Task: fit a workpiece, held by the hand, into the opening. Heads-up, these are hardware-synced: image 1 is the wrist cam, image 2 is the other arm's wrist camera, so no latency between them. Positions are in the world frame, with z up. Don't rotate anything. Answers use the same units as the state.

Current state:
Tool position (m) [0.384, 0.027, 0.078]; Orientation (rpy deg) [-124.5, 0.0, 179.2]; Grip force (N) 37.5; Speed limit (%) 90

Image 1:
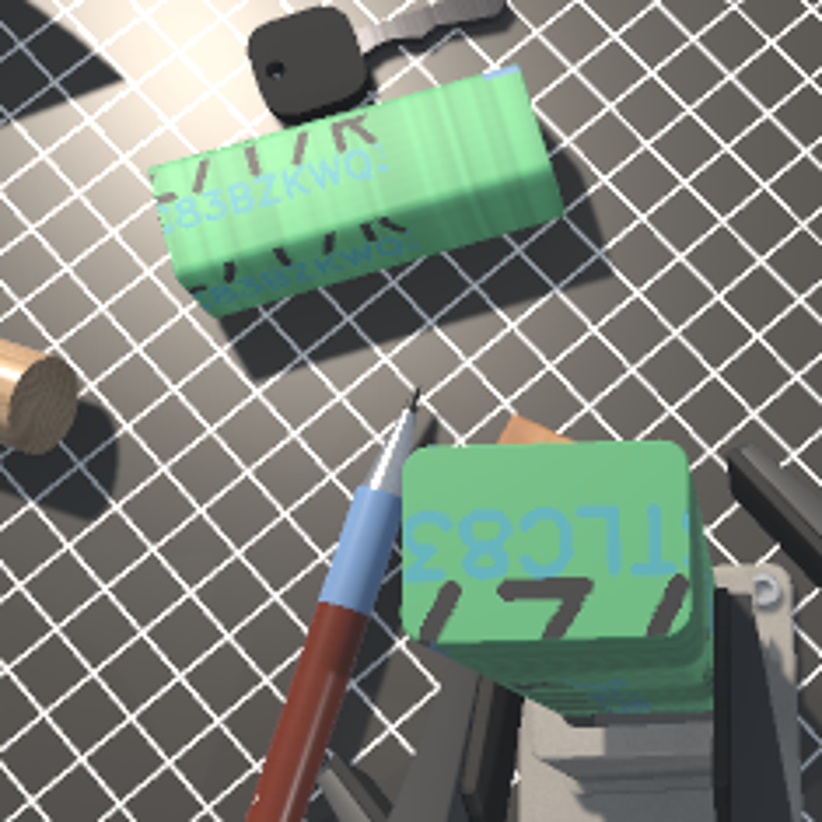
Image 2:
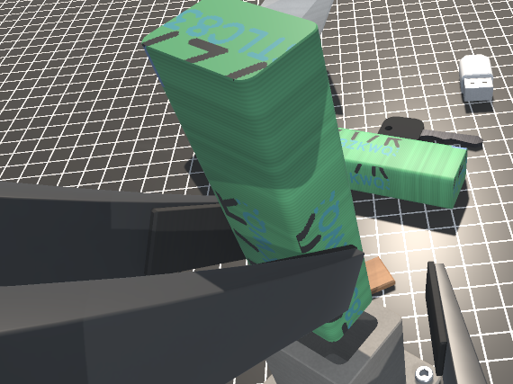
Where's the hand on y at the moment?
0.027
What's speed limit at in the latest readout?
90%
